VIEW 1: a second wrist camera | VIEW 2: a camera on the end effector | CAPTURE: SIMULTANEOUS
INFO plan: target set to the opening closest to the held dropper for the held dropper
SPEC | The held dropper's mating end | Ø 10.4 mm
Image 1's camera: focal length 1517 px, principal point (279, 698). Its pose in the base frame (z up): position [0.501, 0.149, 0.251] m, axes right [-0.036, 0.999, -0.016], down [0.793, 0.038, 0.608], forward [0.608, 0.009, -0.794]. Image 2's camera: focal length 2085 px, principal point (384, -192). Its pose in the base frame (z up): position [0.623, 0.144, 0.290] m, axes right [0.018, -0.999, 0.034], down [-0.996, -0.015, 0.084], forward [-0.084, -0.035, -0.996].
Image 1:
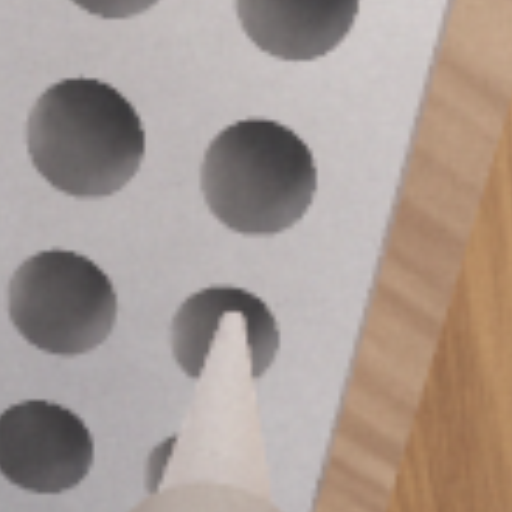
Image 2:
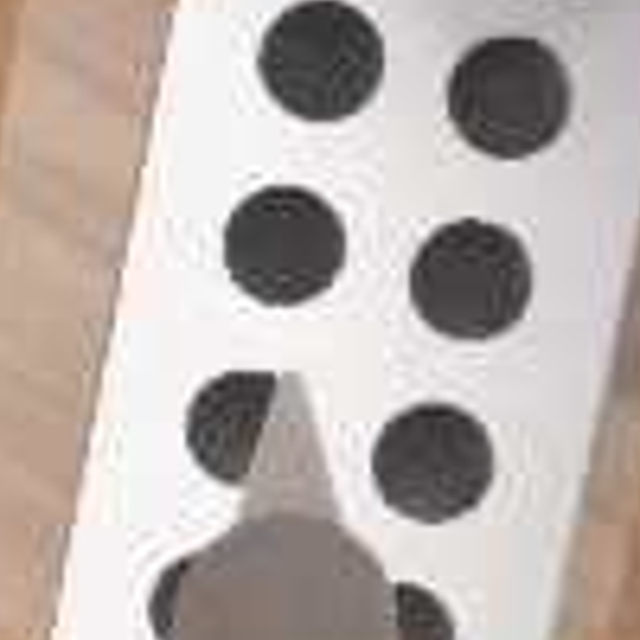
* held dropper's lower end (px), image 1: (232, 321)
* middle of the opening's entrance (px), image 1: (258, 178)
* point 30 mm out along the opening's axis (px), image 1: (249, 281)
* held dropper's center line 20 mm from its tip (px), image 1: (222, 419)
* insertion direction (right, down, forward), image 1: [0.02, -0.61, 0.79]
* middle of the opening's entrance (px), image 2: (283, 246)
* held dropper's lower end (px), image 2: (292, 378)
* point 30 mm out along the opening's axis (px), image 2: (279, 344)
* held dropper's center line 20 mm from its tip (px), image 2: (289, 473)
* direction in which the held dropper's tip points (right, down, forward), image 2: [-0.03, -0.09, 1.00]
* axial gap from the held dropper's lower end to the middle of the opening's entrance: 39.1 mm
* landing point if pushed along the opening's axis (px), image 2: (296, 244)
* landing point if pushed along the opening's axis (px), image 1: (246, 180)

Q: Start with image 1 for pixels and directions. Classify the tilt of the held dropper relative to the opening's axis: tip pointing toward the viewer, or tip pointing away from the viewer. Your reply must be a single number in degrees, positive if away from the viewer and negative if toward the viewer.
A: 0.1
